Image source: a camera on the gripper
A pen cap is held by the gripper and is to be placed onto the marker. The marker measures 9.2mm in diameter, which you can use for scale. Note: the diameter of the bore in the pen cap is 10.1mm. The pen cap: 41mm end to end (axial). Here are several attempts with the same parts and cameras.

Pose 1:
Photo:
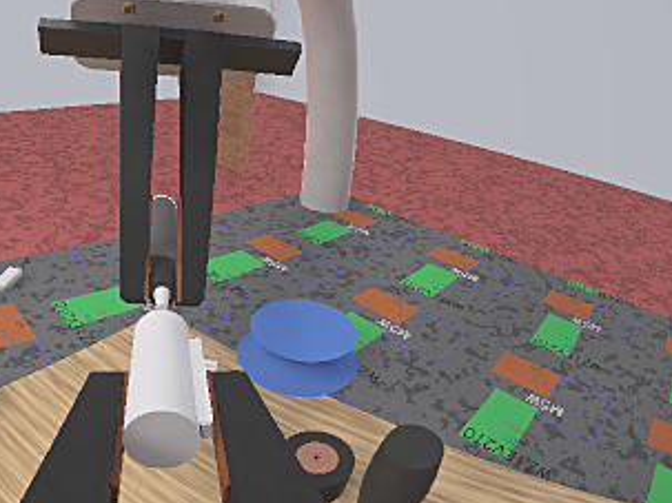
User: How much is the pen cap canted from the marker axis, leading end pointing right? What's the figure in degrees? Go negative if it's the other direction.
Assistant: 0
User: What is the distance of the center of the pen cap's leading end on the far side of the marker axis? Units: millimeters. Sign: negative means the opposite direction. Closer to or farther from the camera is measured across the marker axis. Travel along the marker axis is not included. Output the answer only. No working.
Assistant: -1.5

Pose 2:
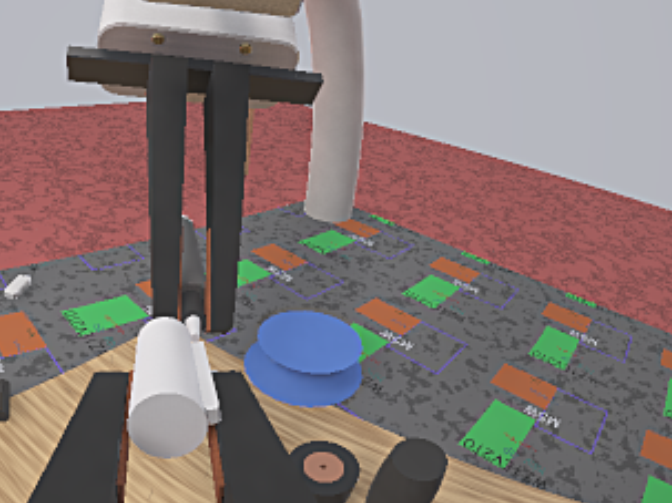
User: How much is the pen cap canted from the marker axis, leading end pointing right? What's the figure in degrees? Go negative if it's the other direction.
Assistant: -1
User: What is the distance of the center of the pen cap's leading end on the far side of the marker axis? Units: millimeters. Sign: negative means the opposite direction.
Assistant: -11.4

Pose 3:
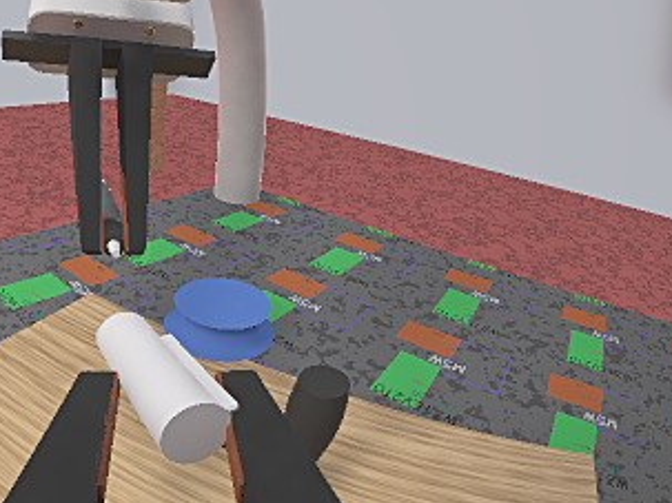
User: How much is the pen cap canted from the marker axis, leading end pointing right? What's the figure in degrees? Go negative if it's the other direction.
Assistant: -11

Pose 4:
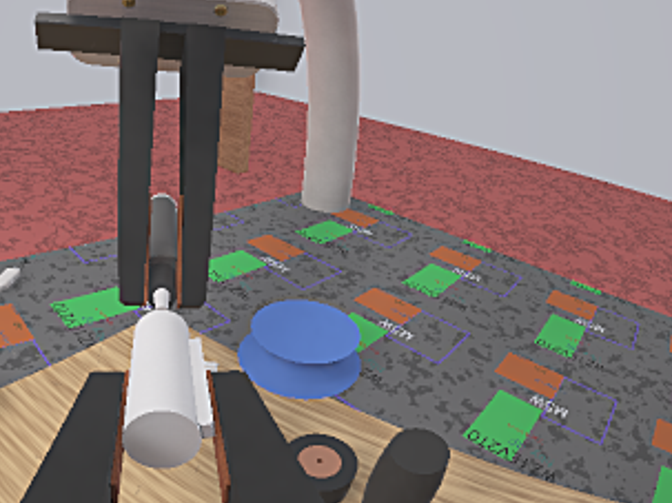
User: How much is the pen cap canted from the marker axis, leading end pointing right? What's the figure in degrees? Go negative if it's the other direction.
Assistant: 0
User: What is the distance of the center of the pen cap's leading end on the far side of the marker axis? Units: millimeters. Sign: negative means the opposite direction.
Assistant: 0.0

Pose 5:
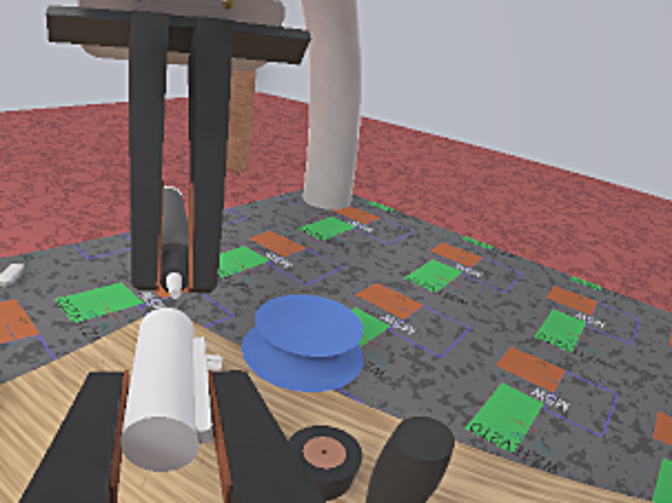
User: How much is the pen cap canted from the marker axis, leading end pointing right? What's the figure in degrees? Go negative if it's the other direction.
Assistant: 2
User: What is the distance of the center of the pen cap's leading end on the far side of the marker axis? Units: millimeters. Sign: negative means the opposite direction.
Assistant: 2.4

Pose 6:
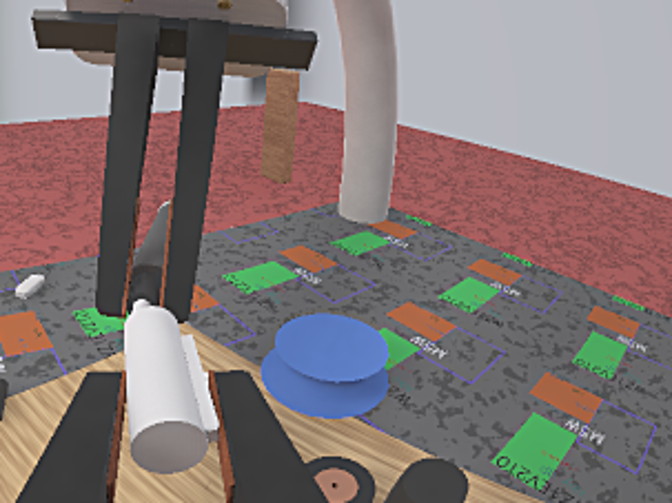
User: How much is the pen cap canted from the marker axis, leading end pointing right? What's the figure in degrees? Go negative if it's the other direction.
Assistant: -12

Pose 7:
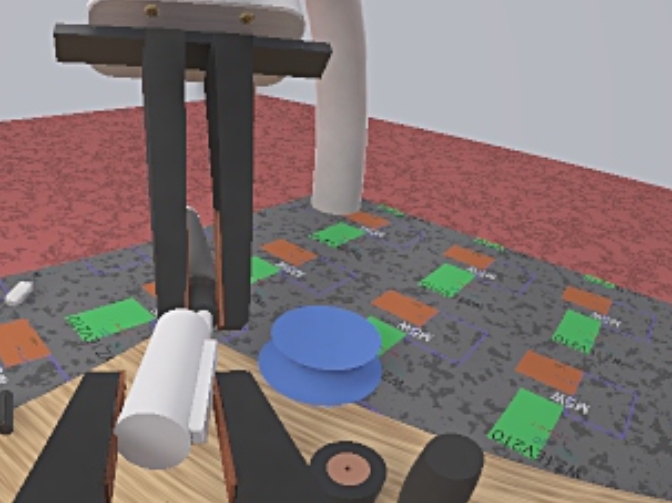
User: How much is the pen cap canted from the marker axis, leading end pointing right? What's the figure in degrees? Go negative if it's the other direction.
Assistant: 9
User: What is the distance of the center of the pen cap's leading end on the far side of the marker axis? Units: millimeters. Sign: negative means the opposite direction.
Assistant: -4.9

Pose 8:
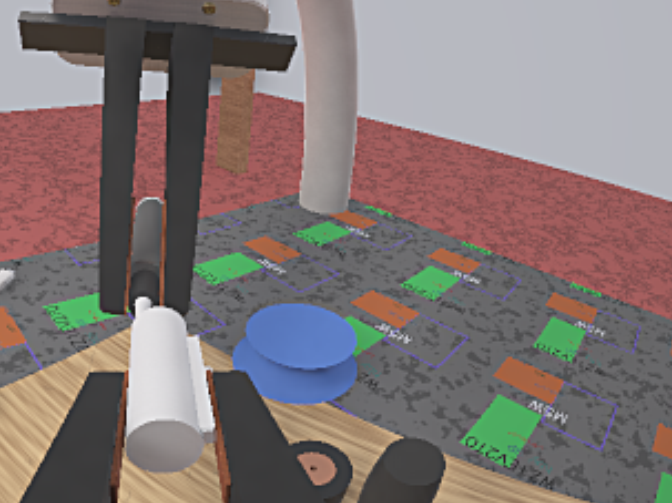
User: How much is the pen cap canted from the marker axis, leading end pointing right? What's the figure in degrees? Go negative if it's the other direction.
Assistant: -2
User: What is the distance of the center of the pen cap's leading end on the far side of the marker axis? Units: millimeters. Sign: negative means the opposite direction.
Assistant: -1.7
